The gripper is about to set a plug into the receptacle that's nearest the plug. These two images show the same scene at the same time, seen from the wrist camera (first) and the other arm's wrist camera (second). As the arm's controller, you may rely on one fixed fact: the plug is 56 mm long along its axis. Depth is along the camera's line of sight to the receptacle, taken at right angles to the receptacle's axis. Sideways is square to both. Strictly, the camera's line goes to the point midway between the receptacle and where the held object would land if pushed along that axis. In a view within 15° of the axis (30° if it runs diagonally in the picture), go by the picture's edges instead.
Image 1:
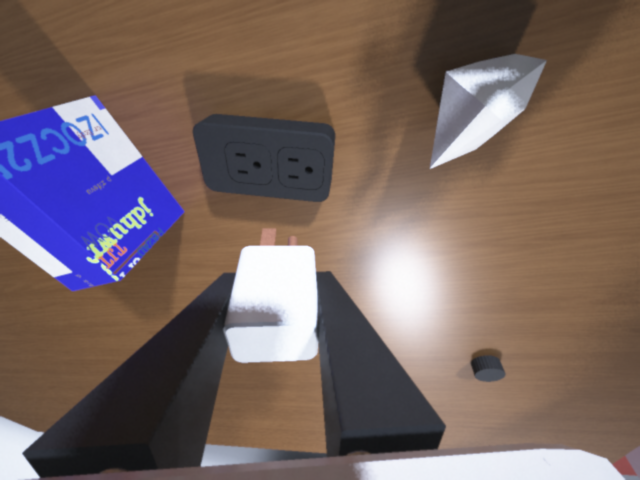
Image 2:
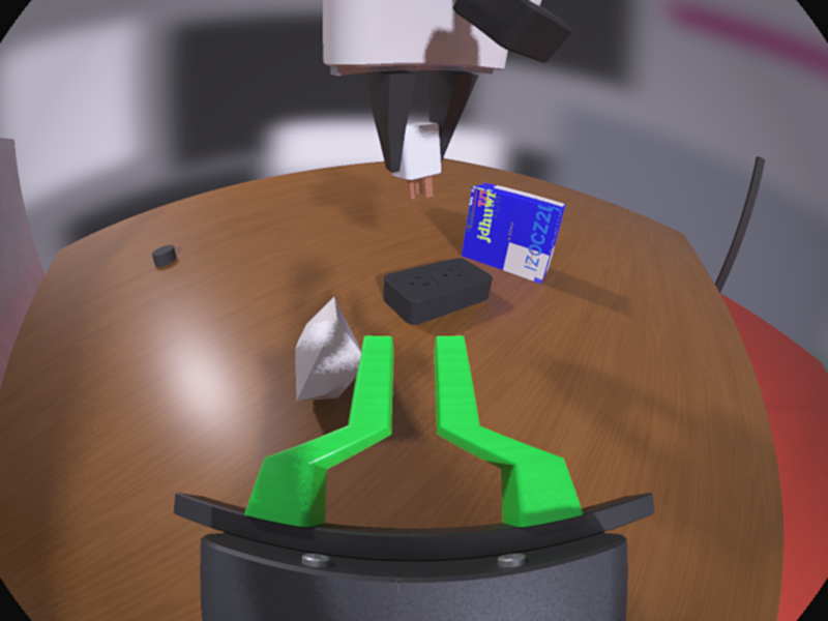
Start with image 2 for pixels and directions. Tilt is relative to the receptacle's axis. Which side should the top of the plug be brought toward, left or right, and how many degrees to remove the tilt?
Right, 9°

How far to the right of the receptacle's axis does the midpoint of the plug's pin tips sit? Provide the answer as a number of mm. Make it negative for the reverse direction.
-4.4

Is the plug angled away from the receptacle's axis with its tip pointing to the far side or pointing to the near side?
far side

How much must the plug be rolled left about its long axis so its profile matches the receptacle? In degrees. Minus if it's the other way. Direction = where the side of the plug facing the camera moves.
0
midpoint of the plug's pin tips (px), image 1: (280, 239)
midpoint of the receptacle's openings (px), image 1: (300, 169)
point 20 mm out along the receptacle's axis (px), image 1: (295, 182)
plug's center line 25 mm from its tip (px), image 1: (278, 276)
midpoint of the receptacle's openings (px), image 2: (416, 282)
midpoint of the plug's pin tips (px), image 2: (418, 197)
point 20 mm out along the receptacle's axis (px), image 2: (418, 261)
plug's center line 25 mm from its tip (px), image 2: (415, 165)
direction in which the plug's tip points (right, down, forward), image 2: [0.08, 0.77, 0.63]
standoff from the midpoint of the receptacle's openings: 73.1 mm
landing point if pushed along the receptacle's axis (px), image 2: (411, 280)
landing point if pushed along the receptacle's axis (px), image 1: (304, 175)

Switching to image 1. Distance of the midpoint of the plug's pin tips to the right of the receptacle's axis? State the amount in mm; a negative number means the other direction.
3.7

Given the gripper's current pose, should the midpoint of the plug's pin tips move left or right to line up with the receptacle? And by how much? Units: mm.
left, 3.7 mm

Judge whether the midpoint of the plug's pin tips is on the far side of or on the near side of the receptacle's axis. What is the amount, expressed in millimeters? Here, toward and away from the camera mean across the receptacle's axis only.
far side, 2.9 mm

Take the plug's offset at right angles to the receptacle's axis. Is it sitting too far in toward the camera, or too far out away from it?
Too far out away from it
